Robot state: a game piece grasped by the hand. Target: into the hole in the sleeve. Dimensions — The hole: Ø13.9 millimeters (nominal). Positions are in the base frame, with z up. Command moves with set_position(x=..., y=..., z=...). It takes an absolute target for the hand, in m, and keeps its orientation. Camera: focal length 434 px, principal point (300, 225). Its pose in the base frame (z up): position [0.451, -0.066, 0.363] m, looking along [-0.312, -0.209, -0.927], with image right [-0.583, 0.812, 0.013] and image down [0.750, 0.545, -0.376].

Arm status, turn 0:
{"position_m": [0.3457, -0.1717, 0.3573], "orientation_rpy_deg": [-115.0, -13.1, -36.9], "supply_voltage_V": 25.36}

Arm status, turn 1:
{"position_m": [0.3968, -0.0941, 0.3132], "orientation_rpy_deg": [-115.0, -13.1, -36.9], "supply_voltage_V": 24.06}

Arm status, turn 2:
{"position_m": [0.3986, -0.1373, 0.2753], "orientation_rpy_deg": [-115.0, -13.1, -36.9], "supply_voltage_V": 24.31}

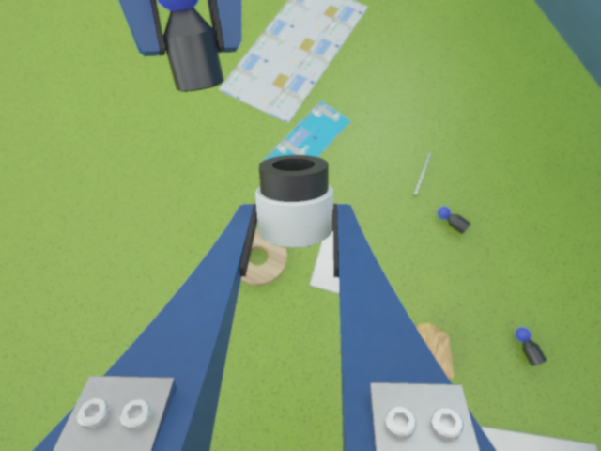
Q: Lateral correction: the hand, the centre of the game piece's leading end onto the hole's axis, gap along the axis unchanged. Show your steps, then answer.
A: Now at [0.3986, -0.1373, 0.2753]
Move by [-0.0225, 0.0137, -0.0083]
x: 0.3986 - 0.0225 = 0.3761
y: -0.1373 + 0.0137 = -0.1236
z: 0.2753 - 0.0083 = 0.2670
Answer: set_position(x=0.3761, y=-0.1236, z=0.2670)
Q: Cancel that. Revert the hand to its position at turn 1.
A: set_position(x=0.3968, y=-0.0941, z=0.3132)
